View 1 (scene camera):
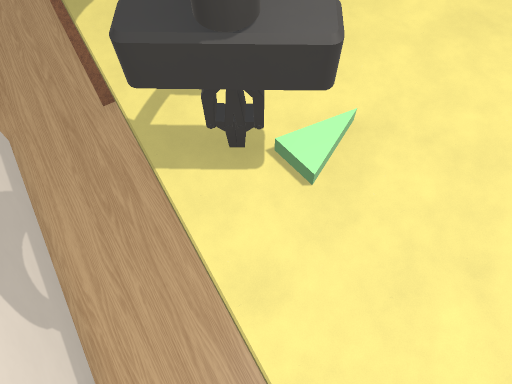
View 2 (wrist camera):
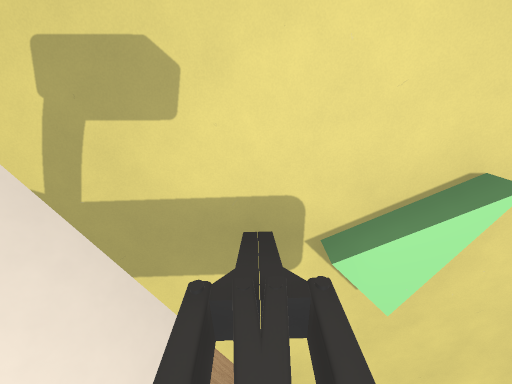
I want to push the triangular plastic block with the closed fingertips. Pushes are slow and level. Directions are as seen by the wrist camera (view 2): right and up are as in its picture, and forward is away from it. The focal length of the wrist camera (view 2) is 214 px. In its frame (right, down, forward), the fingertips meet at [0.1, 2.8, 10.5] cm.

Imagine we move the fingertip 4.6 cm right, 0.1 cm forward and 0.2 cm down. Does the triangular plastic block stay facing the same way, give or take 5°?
Yes
